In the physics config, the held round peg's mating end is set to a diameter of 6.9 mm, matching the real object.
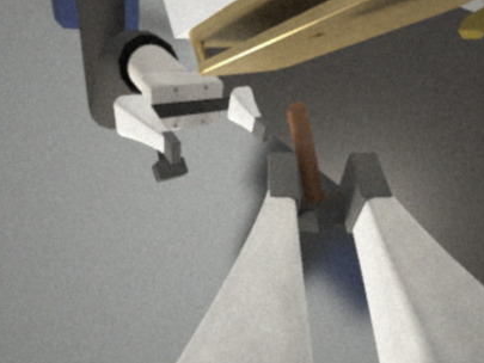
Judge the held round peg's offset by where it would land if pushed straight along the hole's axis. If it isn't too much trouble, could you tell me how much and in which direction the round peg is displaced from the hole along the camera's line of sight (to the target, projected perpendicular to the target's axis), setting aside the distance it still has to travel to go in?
12.4 mm toward the camera
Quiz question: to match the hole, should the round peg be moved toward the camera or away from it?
Away from it
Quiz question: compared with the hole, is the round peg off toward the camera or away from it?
Toward it
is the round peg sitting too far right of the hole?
no
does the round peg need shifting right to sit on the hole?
yes
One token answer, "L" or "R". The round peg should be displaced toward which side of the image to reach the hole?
R
